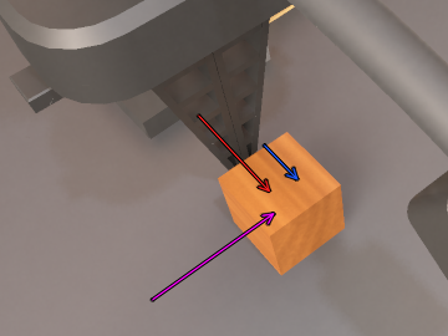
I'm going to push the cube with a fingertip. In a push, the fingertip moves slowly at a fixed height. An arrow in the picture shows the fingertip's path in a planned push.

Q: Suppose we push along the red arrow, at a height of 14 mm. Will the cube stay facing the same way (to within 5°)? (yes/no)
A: yes
